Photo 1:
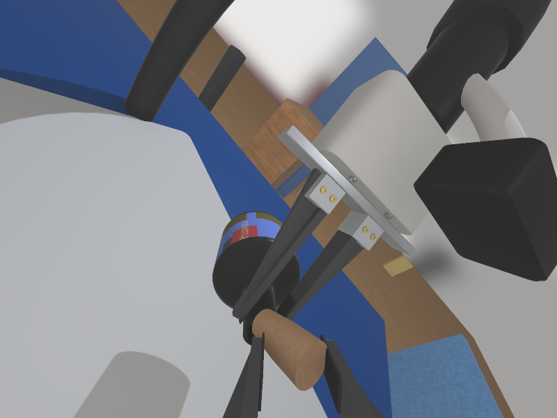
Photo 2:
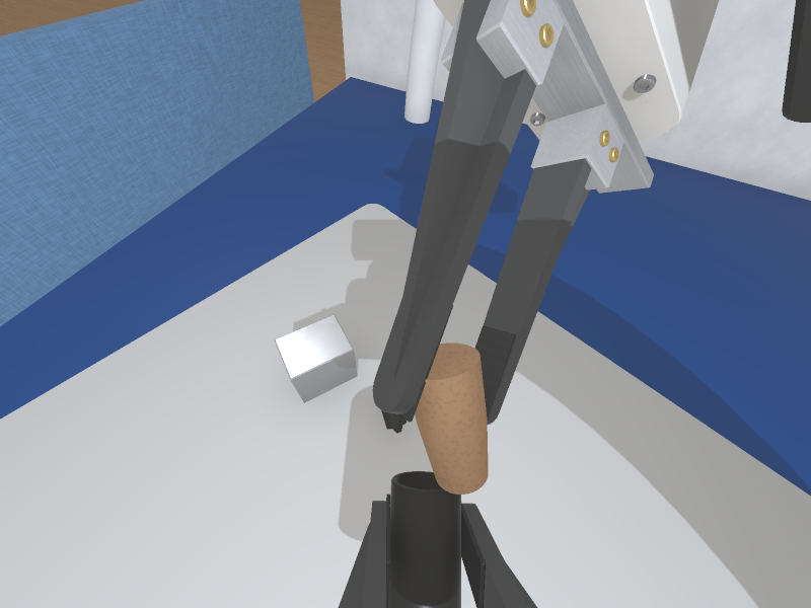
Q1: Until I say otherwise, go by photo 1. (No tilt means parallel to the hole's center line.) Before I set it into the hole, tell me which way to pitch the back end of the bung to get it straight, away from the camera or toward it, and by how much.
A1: Away from the camera by 10.4°
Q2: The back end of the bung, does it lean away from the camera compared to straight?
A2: No
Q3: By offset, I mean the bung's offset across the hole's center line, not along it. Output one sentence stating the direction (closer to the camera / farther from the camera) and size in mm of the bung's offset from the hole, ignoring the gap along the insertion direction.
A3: The bung is 13.4 mm closer to the camera.
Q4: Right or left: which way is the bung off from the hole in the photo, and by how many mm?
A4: Right, 1.6 mm
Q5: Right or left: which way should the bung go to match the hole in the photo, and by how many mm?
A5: Left, 1.6 mm
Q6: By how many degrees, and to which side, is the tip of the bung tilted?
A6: 31.4° to the left
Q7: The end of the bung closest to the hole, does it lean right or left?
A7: It leans left.
